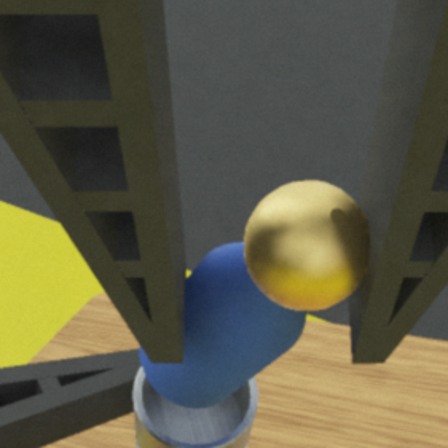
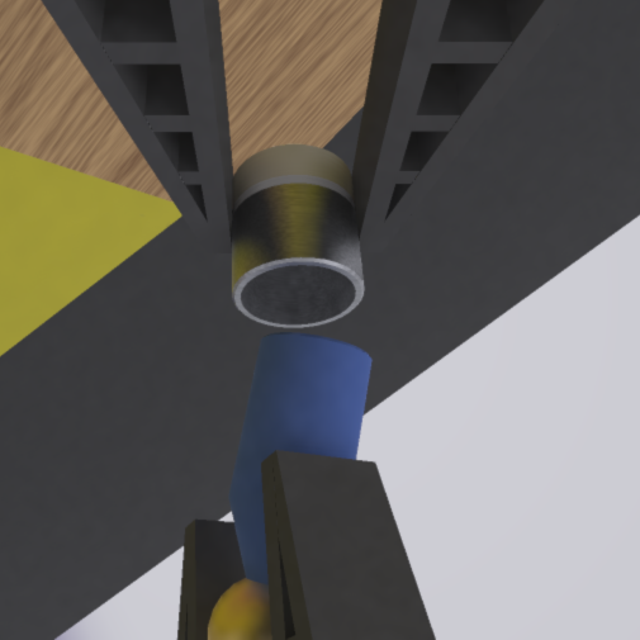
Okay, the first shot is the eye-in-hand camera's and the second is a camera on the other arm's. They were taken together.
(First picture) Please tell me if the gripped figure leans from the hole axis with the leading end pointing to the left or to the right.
Left

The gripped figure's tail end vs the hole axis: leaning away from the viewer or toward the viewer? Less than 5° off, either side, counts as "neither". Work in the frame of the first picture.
neither

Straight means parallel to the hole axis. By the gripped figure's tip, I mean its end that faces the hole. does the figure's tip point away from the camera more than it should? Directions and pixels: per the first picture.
yes

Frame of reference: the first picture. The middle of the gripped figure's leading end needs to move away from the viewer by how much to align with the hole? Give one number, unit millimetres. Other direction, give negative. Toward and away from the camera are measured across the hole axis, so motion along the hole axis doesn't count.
-1.7

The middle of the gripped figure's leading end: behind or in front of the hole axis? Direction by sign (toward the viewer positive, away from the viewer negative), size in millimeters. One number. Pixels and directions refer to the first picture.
-1.7

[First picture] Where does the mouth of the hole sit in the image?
(196, 393)

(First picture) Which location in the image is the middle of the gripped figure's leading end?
(190, 358)

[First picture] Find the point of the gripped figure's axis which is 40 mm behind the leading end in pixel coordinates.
(309, 244)

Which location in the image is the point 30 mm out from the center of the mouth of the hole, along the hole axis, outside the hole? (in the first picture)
(205, 301)

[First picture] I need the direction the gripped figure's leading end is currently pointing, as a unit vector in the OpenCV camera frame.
[-0.39, 0.29, 0.87]

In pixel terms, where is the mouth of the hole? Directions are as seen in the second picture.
(298, 297)

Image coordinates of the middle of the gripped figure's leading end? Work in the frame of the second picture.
(316, 348)

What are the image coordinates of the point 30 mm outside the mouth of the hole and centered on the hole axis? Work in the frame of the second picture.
(308, 488)

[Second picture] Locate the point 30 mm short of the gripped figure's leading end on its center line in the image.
(277, 559)

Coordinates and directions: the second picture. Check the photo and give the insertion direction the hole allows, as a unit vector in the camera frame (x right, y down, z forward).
[-0.03, -0.85, 0.52]

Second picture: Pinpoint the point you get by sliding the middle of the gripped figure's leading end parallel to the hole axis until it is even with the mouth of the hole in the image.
(312, 295)

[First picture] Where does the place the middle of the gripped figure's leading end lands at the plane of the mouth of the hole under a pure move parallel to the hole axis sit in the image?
(188, 382)

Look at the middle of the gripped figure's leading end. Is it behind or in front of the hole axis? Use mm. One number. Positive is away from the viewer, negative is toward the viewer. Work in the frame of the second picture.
-0.3

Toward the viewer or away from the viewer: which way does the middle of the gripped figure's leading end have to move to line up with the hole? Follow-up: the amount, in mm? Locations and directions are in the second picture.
Away, 0.3 mm
